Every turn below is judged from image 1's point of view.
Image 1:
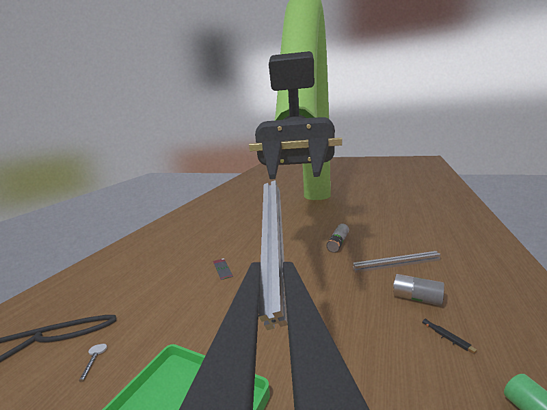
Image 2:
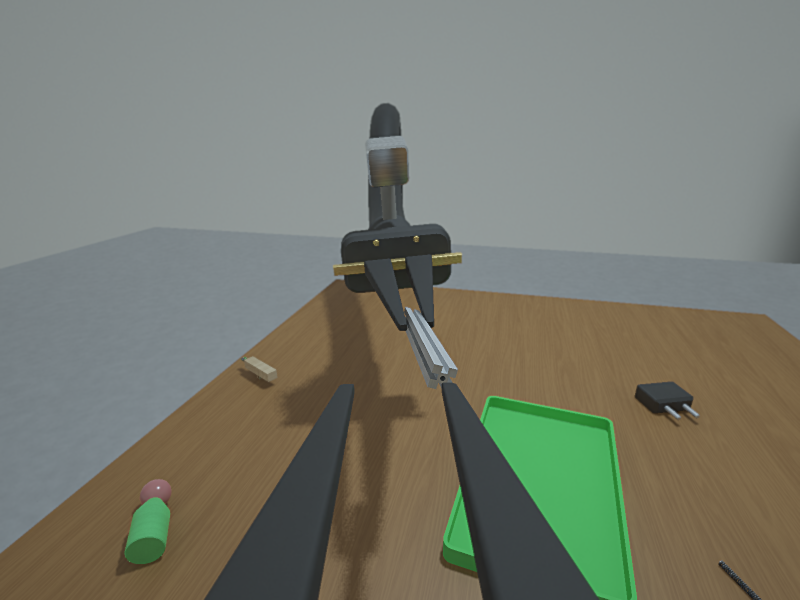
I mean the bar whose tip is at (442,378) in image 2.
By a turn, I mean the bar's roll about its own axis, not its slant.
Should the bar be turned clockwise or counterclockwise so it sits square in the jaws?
Clockwise

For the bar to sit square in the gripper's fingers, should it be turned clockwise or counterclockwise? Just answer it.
Clockwise
